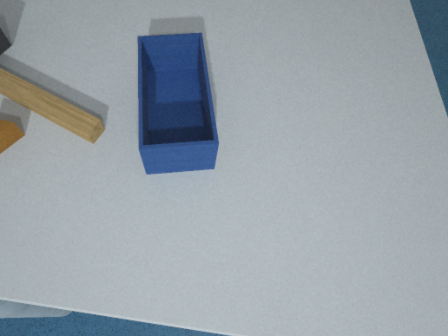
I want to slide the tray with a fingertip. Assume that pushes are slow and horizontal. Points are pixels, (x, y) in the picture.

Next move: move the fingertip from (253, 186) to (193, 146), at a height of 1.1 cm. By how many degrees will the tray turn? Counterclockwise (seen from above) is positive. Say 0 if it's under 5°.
-9
